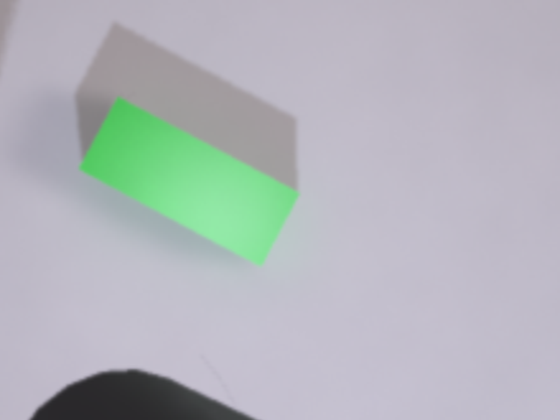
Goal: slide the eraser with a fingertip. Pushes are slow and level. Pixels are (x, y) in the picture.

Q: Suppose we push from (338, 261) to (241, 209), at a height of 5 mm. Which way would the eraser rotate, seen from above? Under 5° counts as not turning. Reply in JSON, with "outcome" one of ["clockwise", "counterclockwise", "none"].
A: {"outcome": "none"}
